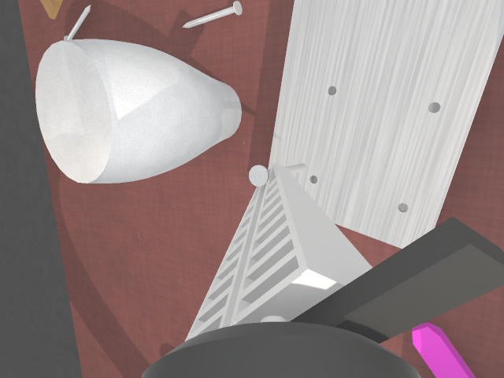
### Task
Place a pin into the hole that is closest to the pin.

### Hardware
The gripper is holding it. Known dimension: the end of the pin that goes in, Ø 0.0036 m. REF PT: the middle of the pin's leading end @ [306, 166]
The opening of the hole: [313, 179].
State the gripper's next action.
Tilt the pin's tail end 3° down in the image and 6° away from the camera, pivoting on its tip. Shift the pin 7.8 mm down in the image and 8.1 mm away from the camera. Then guide it straight in.

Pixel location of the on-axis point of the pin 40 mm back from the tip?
[269, 173]

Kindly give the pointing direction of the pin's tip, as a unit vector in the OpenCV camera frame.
[0.48, -0.12, 0.87]

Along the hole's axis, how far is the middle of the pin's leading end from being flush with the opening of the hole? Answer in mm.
17.9 mm

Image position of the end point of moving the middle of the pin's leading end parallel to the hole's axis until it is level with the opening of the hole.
[320, 161]

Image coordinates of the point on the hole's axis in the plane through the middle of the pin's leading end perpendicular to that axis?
[299, 186]
